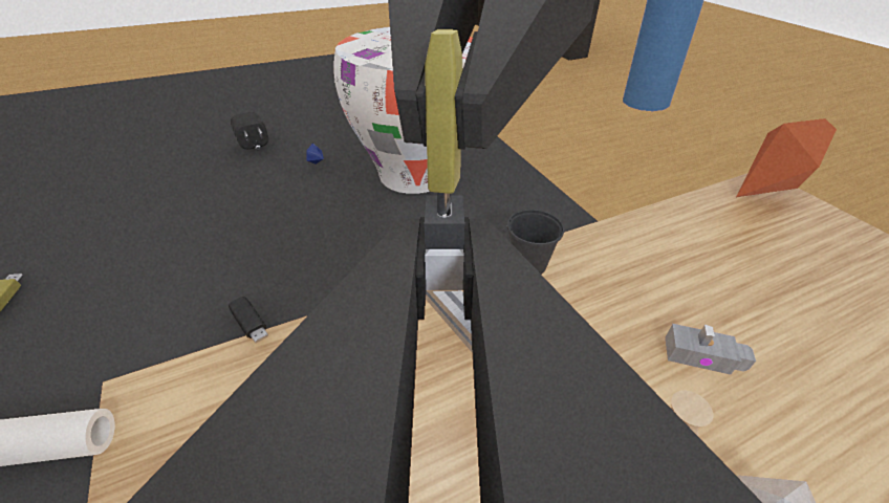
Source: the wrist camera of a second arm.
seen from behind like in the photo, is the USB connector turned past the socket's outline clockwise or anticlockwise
clockwise
